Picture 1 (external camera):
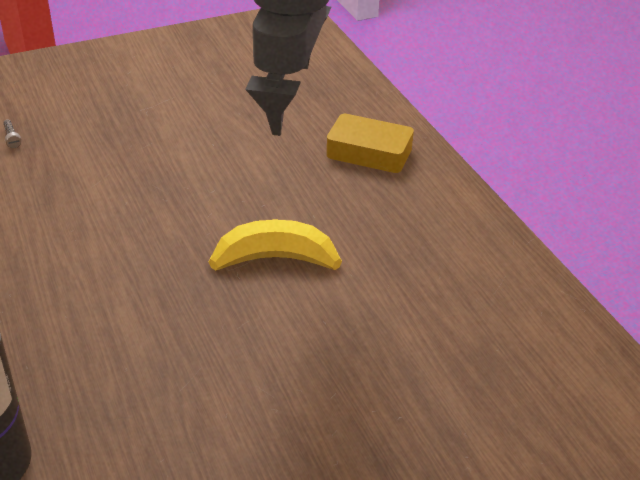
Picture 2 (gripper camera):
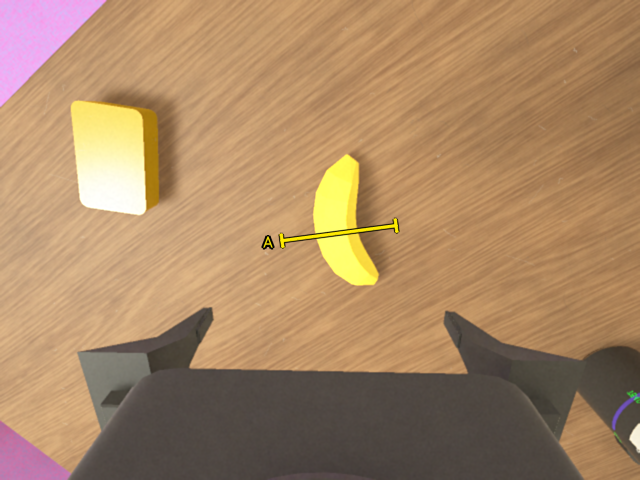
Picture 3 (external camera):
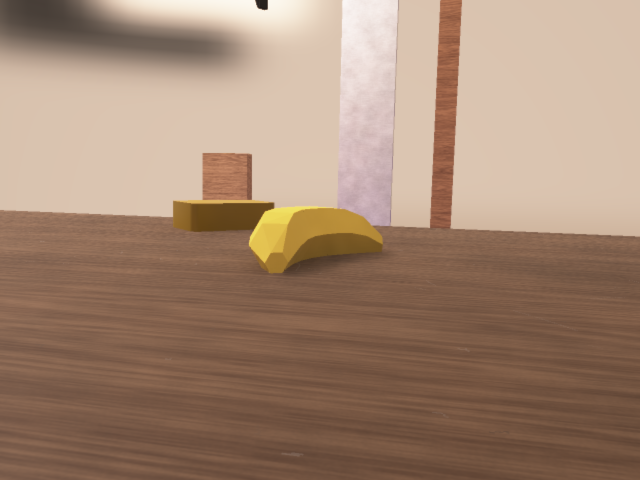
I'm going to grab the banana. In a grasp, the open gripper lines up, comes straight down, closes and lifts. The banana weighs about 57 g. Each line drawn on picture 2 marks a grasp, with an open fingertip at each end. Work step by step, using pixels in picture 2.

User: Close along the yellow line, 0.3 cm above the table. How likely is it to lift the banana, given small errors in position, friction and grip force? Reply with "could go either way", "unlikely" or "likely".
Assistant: Open fingertips: (282, 240) and (396, 225)
Way in: clear.
The fingers overlap it by 2.5 cm from their tips.
Width at the pads: 3.3 cm
Once gripped, the pads press on it about 10° from head-on.
Weight: about 57 g
Center of mass: (342, 230), 0.6 cm horizontally from the middle of where it's gripped
The pads can hold that.
Answer: likely
